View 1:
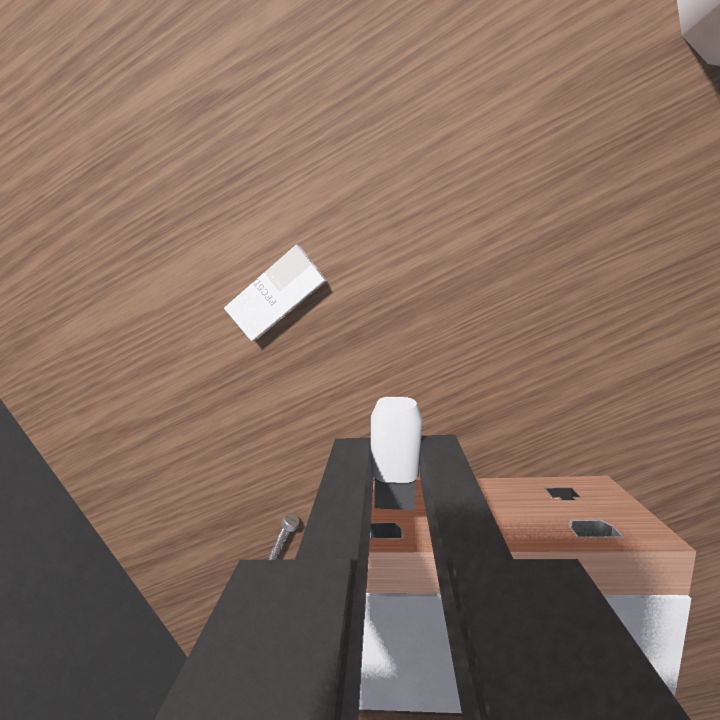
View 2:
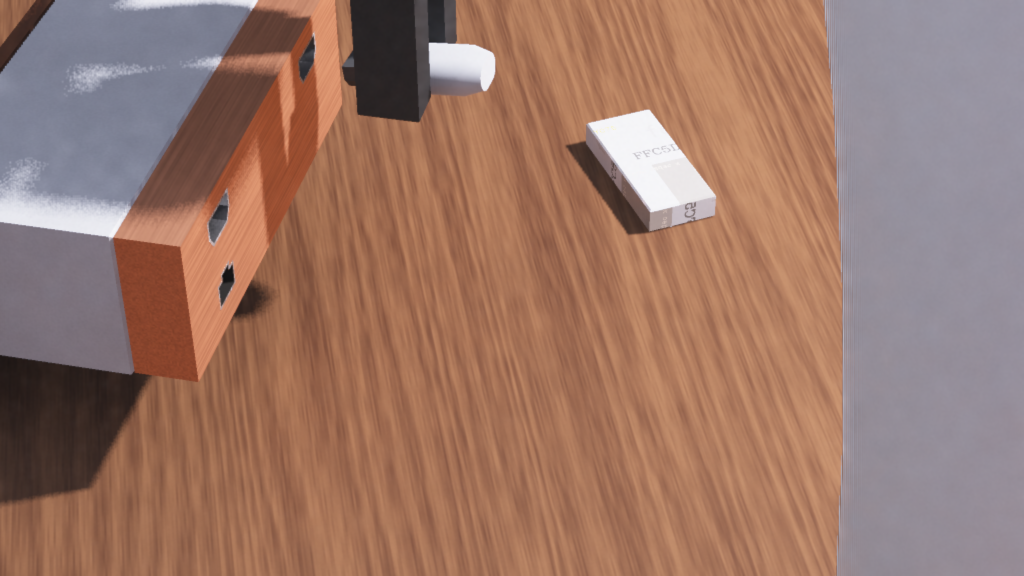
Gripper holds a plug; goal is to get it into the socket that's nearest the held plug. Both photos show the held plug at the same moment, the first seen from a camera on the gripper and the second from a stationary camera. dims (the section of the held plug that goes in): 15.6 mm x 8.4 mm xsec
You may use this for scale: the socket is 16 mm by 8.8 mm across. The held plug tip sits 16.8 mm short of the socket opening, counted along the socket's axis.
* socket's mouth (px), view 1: [382, 530]
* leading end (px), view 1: [394, 501]
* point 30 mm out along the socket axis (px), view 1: [378, 467]
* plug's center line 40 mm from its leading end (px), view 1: [396, 414]
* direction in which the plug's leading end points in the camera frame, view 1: [0.01, 0.94, 0.34]
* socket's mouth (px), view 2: [307, 60]
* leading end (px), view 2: [352, 64]
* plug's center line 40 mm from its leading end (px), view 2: [473, 70]
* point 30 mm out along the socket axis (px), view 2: [398, 71]
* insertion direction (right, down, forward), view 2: [-0.97, -0.13, 0.18]
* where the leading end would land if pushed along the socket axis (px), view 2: [300, 58]
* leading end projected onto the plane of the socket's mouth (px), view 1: [396, 537]
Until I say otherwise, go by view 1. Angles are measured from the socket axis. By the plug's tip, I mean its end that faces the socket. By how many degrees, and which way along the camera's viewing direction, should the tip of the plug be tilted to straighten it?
7° toward the camera
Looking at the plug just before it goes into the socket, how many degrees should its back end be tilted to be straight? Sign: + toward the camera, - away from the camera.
-7°
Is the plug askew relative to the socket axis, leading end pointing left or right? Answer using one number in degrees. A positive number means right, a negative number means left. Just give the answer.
-4
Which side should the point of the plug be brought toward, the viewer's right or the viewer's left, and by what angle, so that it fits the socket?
The viewer's right, 4°
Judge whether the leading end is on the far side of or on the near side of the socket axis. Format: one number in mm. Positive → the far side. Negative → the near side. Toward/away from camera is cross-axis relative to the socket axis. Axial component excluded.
-4.4
